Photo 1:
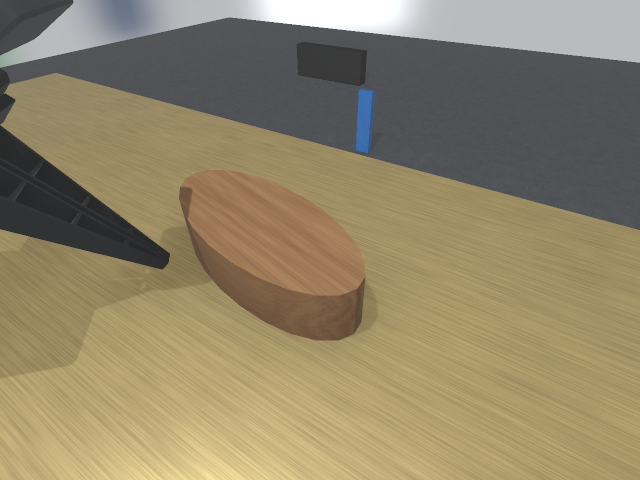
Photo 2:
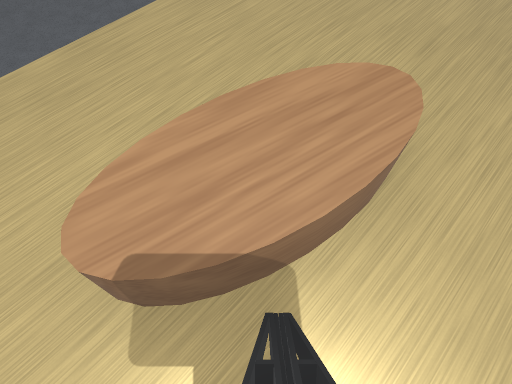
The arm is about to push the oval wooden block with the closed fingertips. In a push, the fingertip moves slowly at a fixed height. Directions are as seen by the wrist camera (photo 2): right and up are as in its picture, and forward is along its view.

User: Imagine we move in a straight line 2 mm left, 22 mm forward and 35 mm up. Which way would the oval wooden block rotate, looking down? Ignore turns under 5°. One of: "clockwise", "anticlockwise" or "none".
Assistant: none

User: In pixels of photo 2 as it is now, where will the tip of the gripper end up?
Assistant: (268, 220)

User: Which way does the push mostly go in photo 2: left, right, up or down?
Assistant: up
